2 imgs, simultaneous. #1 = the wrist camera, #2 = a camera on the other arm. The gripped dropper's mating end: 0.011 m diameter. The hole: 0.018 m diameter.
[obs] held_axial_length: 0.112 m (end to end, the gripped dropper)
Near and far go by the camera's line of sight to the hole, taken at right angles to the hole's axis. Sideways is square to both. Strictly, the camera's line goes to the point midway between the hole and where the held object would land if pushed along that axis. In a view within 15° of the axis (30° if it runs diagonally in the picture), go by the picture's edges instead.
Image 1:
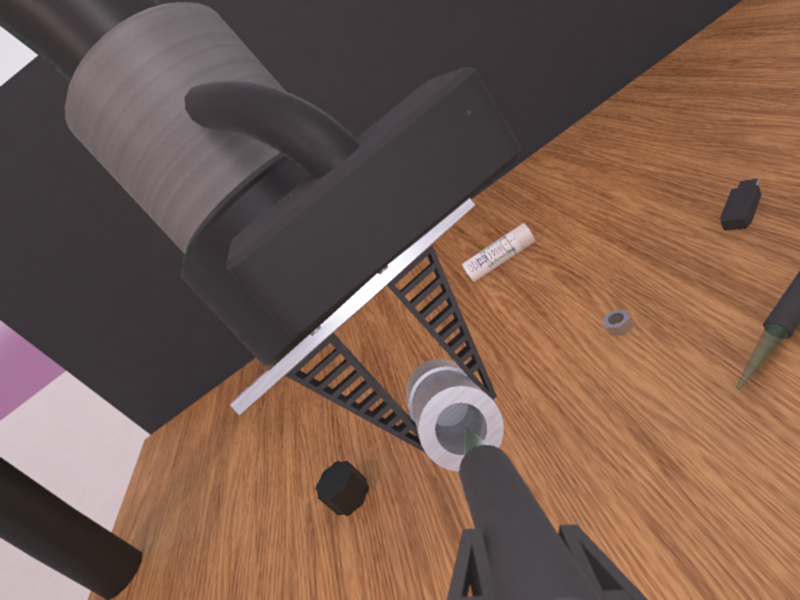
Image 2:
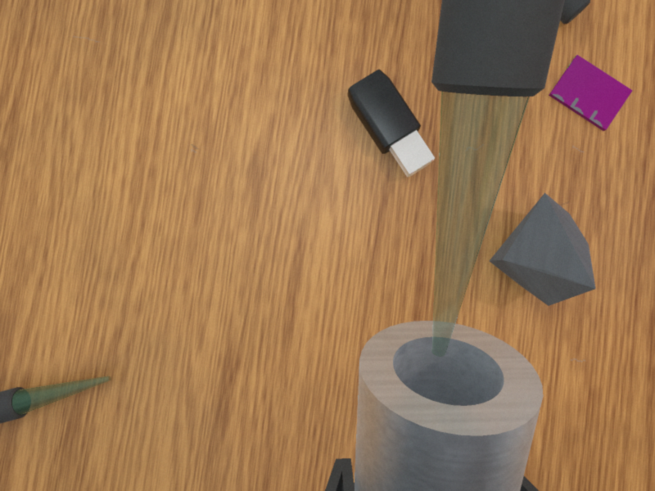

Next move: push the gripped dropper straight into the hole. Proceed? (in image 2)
Not yet. Tilt the gripped dropper's back end 2° to the left, pivoting on its tip. Then guide it straight in.
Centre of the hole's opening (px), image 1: [461, 428]
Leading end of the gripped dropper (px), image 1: [467, 430]
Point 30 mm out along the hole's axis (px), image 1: [476, 454]
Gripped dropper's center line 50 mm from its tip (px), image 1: [490, 481]
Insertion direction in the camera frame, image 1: [-0.03, 0.00, 1.00]
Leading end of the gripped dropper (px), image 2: [438, 352]
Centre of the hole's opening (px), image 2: [446, 367]
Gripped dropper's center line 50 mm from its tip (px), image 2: [497, 18]
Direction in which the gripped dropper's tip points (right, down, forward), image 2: [-0.04, 0.92, 0.39]
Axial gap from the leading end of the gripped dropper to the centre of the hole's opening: 2 mm
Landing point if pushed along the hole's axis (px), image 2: [437, 362]
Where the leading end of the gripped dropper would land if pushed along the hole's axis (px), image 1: [466, 428]
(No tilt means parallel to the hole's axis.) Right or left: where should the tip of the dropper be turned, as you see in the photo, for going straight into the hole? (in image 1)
left
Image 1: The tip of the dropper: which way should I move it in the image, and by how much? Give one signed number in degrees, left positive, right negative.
2°
